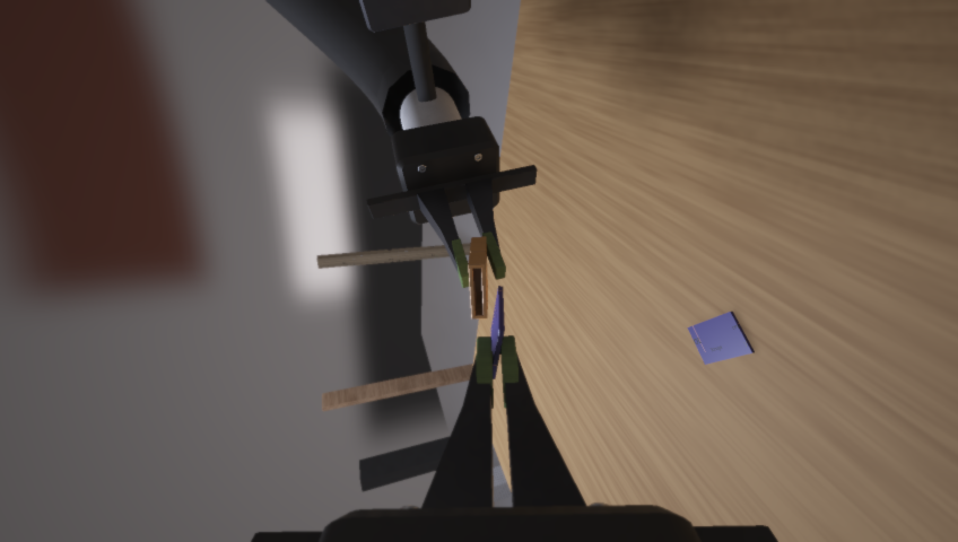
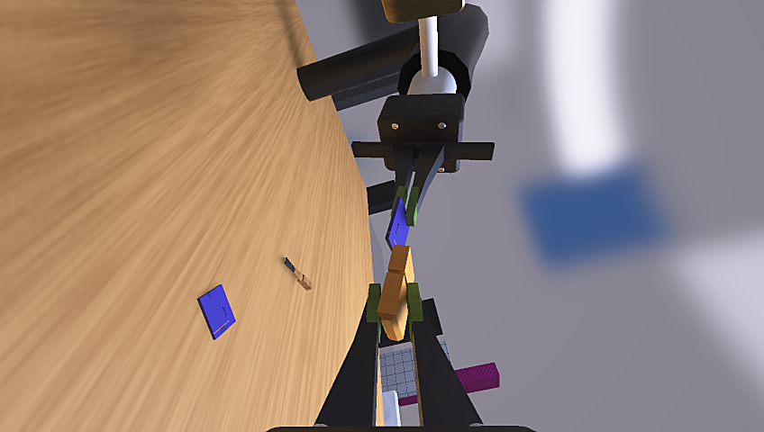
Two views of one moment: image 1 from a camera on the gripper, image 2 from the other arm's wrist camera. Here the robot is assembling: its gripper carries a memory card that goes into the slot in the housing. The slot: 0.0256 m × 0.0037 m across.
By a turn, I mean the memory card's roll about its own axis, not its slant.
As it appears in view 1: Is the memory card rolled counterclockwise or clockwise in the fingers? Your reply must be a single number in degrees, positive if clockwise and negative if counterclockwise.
10

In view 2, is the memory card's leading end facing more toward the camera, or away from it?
toward

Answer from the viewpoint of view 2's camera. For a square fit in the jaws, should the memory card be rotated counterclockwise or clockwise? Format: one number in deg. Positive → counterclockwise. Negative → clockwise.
-10

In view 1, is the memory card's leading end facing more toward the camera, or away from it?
away

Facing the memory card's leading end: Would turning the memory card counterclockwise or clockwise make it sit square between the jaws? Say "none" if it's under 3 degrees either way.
clockwise

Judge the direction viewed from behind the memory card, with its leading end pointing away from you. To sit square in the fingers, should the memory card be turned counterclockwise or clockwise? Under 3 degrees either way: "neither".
counterclockwise
